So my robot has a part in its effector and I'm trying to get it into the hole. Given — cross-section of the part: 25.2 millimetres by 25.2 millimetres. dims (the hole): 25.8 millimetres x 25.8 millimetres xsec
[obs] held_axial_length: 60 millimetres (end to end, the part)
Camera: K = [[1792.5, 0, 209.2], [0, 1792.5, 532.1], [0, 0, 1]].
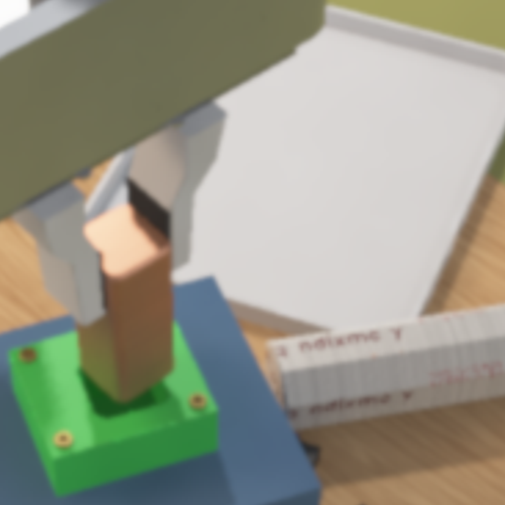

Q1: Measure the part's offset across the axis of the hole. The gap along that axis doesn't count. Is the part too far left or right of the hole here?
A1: right

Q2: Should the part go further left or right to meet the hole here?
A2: left

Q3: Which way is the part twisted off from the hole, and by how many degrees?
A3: Counterclockwise, 19.3°

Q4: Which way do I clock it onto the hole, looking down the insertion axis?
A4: Clockwise
